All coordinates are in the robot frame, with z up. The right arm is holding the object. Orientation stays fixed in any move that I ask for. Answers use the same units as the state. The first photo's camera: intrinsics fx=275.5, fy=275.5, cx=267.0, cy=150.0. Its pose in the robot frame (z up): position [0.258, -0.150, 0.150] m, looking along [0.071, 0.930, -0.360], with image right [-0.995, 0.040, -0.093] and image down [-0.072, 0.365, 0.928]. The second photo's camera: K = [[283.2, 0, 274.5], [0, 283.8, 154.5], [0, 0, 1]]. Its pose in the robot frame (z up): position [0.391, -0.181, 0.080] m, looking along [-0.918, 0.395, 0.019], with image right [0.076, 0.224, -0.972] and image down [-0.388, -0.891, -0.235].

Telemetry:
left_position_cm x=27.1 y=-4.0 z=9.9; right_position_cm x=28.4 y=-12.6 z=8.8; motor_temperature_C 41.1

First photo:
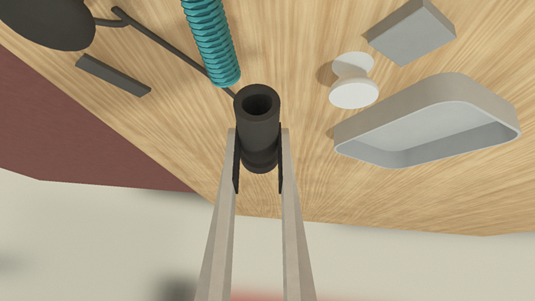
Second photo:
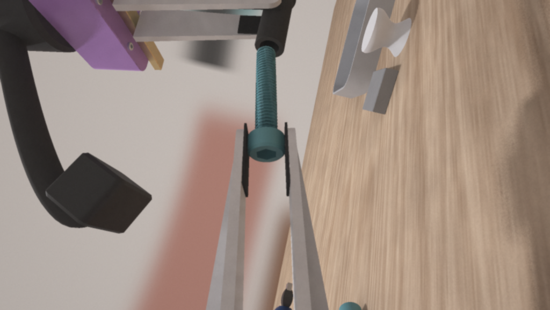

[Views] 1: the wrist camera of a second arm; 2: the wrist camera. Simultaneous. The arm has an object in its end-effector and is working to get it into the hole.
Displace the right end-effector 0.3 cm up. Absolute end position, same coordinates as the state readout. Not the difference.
x=28.4 y=-12.6 z=9.1
